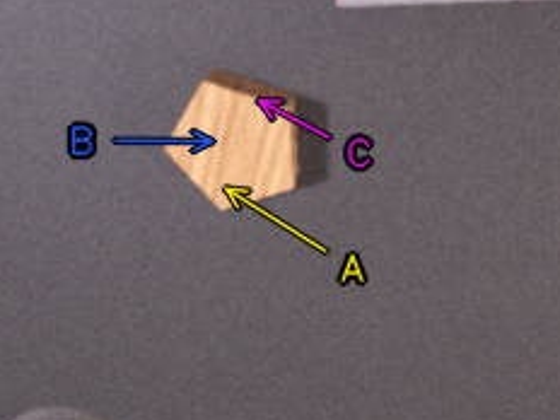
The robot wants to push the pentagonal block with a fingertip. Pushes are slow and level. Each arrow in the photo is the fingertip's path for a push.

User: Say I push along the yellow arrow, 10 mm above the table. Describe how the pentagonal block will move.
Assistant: It slides, and turns clockwise by about 25° (seen from above).
